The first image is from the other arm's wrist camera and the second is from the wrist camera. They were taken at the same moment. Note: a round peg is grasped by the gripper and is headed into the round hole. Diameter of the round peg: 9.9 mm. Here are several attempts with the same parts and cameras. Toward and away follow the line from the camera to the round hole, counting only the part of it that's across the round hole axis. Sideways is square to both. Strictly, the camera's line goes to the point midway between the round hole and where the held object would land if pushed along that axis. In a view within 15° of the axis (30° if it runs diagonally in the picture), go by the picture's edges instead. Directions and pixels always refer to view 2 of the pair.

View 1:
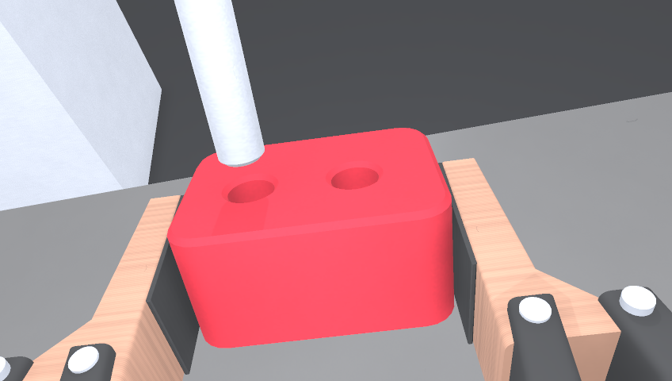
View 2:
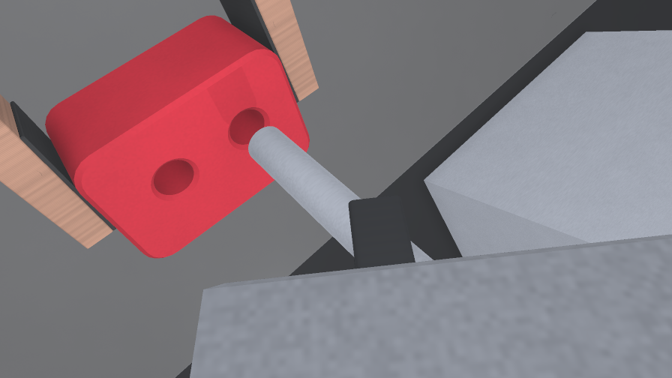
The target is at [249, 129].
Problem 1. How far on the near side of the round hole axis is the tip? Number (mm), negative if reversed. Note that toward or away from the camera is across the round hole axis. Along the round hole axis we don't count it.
0.0
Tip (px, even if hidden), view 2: [263, 141]
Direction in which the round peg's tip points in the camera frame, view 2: [-0.60, -0.52, 0.60]

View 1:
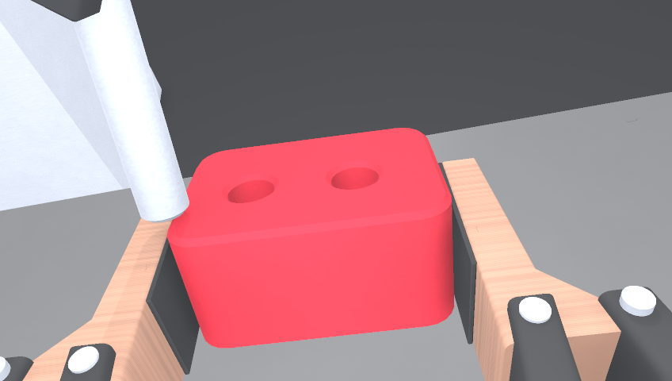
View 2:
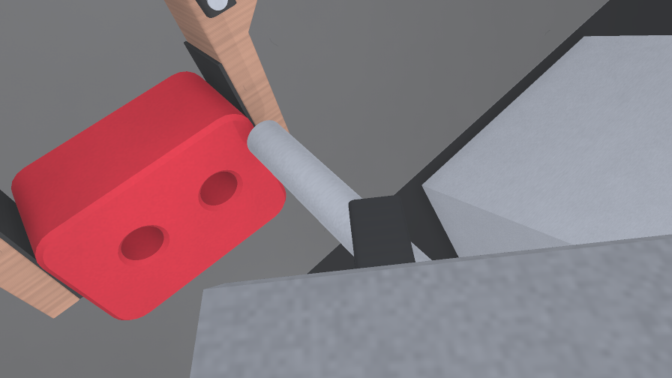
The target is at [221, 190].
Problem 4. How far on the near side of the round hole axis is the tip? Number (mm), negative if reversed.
5.3
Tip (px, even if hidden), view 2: [262, 135]
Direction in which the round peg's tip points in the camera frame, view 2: [-0.61, -0.56, 0.57]
